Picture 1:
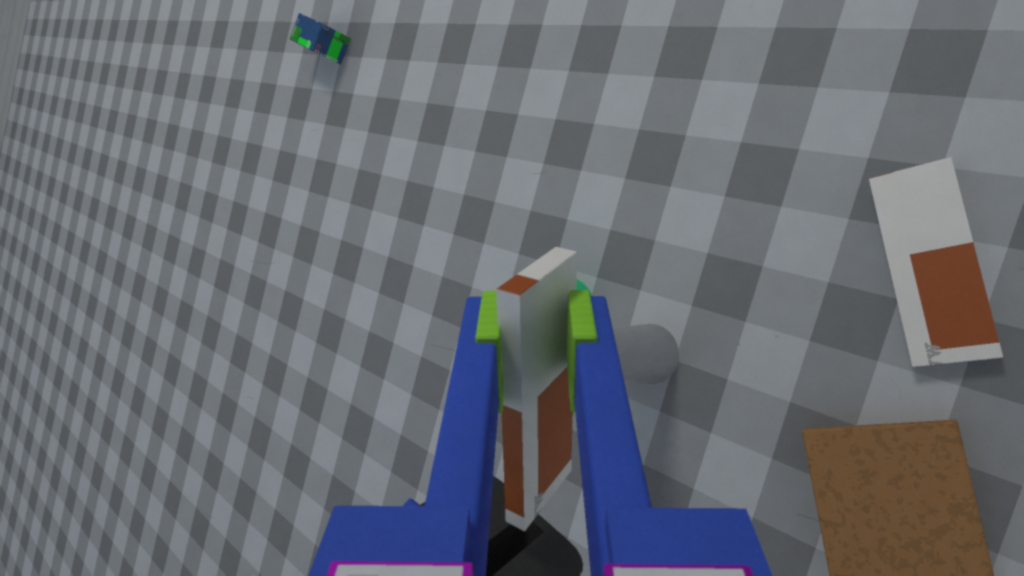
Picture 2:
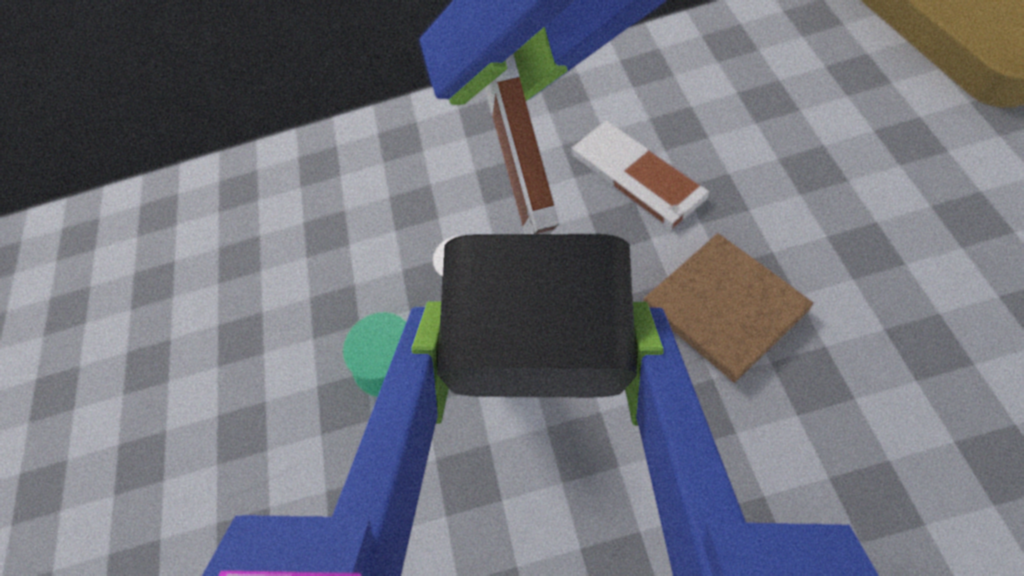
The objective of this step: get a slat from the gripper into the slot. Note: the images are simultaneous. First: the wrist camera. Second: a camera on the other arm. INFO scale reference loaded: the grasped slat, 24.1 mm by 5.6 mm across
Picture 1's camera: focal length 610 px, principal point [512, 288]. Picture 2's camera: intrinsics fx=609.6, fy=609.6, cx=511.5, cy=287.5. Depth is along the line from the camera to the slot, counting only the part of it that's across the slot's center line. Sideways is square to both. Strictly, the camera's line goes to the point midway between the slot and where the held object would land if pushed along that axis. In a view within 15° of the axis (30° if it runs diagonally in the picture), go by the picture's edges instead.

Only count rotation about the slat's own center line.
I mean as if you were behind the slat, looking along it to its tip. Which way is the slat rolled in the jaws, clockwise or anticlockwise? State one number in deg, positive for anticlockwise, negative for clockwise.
-32

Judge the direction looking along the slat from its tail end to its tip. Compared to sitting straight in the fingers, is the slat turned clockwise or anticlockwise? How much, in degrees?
32° clockwise

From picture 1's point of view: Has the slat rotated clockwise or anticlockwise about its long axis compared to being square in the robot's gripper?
clockwise
